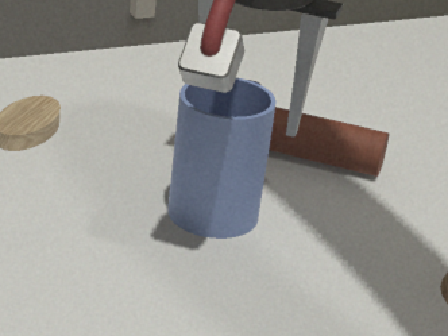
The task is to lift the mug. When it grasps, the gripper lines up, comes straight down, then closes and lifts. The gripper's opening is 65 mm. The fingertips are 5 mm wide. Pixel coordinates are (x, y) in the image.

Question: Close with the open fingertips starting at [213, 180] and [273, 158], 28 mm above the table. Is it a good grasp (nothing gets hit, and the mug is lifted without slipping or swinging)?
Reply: Yes.
